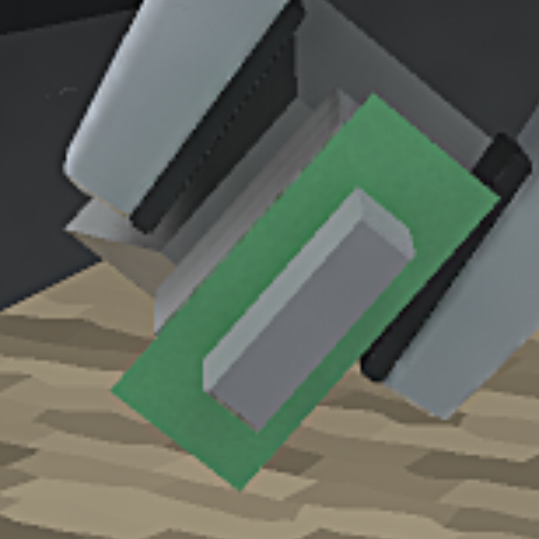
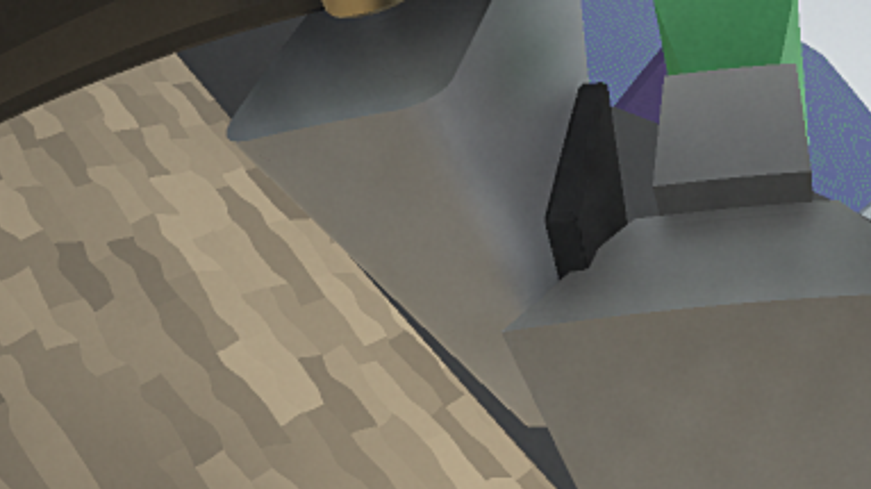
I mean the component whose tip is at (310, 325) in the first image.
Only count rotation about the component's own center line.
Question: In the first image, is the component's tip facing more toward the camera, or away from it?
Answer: Toward
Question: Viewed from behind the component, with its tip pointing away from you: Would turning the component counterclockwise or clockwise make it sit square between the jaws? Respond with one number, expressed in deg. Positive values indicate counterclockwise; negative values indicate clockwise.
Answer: -5.9
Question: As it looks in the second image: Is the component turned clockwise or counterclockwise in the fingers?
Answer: Counterclockwise
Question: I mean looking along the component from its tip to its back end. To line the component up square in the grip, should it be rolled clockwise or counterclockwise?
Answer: Counterclockwise
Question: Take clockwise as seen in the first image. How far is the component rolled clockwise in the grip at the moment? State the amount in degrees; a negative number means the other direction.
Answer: 5.9
